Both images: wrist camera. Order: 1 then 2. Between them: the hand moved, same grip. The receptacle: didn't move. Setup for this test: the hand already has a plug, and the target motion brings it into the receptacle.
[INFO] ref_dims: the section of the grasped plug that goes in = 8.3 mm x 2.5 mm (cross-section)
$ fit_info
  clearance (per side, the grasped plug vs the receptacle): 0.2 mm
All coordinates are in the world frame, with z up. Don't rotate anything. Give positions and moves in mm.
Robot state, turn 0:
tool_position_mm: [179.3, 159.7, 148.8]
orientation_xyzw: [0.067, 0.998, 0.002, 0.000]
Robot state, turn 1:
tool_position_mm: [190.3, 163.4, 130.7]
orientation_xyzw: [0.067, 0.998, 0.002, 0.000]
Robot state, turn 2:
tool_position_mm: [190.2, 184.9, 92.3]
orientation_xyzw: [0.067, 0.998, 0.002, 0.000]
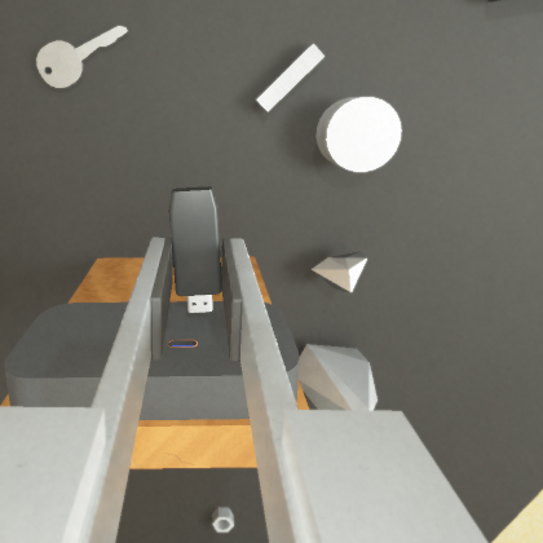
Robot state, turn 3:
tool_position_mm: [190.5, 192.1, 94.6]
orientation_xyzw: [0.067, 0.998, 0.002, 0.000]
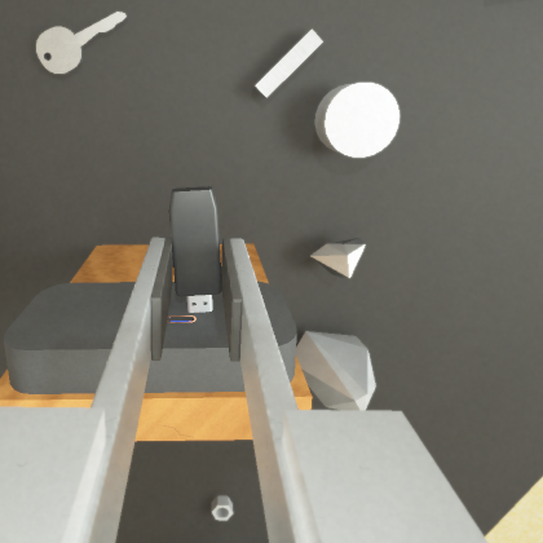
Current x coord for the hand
190.5

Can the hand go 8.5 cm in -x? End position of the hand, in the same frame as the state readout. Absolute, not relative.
[105.5, 192.1, 94.6]

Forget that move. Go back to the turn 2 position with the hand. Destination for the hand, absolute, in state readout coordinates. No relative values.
[190.2, 184.9, 92.3]
